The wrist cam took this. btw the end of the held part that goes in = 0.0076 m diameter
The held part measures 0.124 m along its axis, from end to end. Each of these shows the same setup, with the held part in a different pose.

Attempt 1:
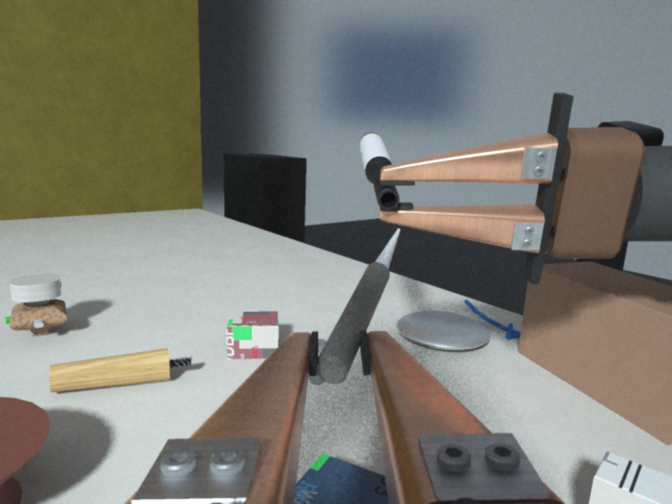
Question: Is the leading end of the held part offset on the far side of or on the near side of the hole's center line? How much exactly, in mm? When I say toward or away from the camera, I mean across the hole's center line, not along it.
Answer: far side, 8.0 mm
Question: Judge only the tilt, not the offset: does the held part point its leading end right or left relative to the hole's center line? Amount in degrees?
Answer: right, 16 deg
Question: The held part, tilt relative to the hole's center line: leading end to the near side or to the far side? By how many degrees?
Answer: far side, 6 deg
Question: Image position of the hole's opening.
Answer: [388, 199]
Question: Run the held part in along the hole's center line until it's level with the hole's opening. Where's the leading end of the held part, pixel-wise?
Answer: [393, 211]

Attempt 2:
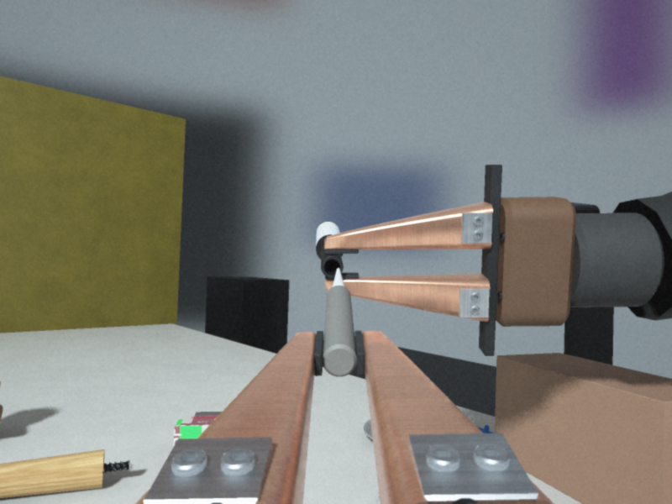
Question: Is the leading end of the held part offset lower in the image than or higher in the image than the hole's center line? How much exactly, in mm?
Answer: higher, 0.5 mm
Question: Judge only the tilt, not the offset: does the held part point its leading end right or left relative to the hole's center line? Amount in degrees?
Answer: right, 2 deg
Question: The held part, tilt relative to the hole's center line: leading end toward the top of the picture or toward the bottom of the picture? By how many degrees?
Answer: up, 1 deg
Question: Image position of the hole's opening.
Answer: [332, 267]
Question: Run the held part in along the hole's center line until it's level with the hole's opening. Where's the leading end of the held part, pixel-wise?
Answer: [337, 266]

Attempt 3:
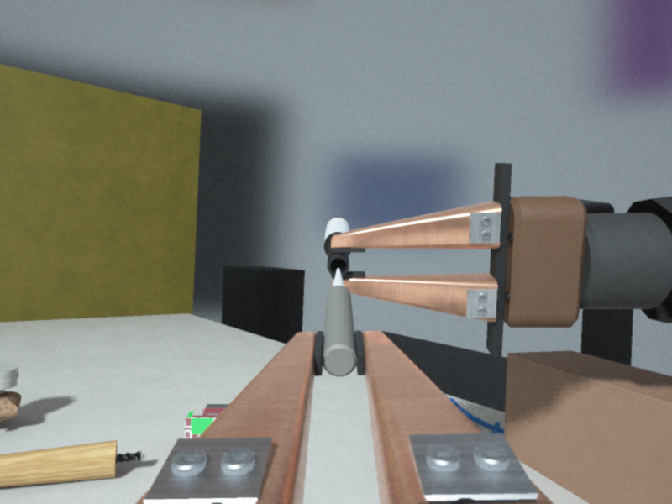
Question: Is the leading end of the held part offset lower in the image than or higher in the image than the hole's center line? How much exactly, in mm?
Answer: 0.0 mm
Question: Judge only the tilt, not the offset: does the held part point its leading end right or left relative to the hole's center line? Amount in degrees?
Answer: 0 deg
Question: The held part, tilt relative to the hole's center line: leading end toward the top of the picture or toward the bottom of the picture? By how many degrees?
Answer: 0 deg
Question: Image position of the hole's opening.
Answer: [338, 266]
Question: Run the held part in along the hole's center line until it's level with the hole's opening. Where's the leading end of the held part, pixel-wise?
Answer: [338, 266]

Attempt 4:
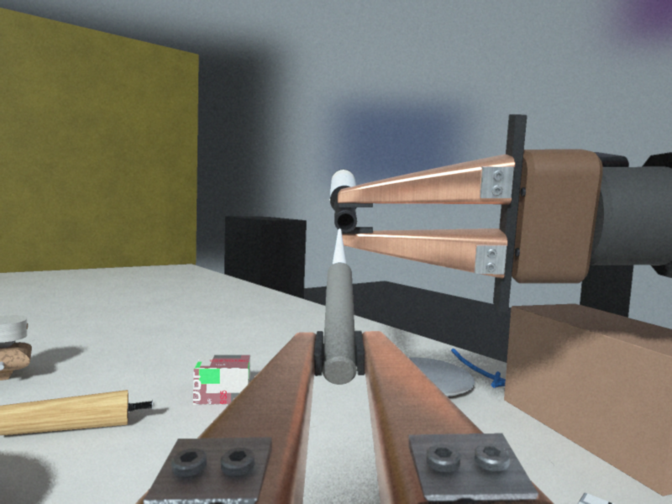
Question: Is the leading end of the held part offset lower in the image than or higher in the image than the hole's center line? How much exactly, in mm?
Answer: lower, 2.1 mm
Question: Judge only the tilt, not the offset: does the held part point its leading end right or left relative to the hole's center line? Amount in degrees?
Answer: 0 deg
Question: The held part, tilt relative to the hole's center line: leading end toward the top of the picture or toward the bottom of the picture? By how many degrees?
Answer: up, 6 deg
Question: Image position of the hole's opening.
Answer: [345, 221]
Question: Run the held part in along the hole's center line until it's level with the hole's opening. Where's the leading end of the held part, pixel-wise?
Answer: [339, 225]
